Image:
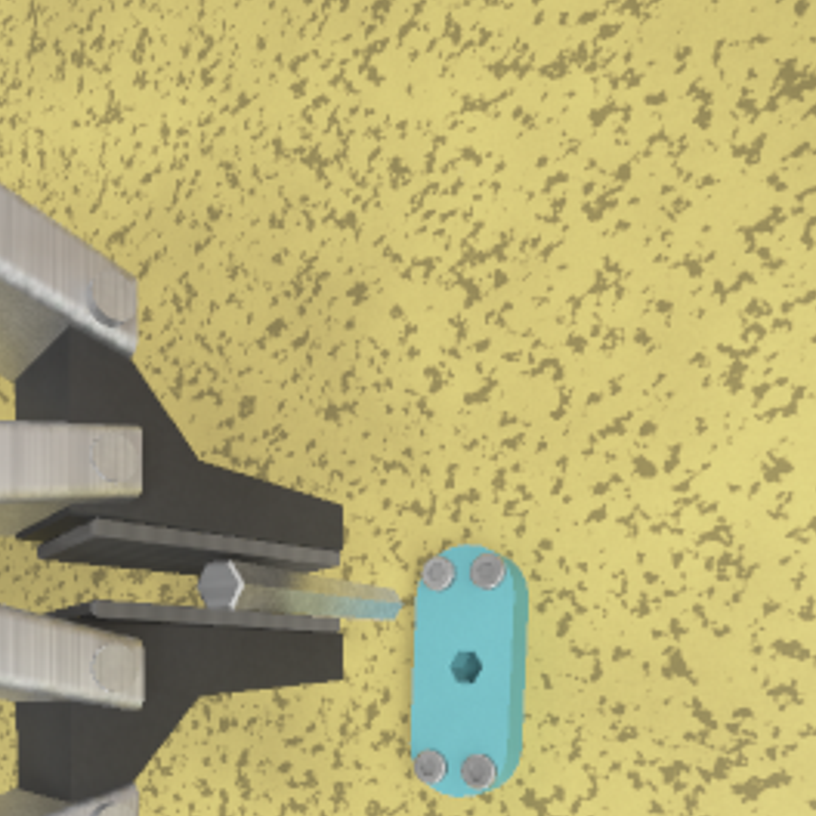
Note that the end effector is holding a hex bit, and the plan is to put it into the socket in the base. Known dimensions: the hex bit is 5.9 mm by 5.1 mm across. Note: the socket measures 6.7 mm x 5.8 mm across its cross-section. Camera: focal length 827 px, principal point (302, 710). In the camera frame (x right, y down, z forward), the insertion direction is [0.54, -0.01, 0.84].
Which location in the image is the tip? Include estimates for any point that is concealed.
(386, 605)
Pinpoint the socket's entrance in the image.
(464, 666)
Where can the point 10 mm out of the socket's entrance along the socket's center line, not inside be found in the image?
(444, 664)
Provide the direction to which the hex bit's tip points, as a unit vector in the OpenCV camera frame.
[0.40, -0.08, 0.91]
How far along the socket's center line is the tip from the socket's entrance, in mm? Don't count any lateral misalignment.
26.5 mm
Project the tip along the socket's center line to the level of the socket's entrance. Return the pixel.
(449, 618)
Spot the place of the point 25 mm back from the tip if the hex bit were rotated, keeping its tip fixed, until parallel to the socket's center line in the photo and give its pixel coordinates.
(306, 587)
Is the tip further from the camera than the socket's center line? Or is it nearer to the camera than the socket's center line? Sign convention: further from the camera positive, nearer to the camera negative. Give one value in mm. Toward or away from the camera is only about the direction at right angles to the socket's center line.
5.0
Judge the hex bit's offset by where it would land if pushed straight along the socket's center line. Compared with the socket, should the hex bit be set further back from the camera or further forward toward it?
Further forward
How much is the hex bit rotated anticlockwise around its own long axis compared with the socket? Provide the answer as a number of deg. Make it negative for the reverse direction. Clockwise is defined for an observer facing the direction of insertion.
3
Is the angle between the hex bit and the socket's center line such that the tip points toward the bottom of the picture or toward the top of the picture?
Up
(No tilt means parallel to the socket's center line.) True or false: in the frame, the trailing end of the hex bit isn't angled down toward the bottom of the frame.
False
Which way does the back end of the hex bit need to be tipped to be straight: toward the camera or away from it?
The back end needs to be tipped away from the camera.
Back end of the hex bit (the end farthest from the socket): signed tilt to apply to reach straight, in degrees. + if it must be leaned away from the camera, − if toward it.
10°
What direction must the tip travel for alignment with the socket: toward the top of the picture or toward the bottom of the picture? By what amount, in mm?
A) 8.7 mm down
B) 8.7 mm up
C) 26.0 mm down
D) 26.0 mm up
A
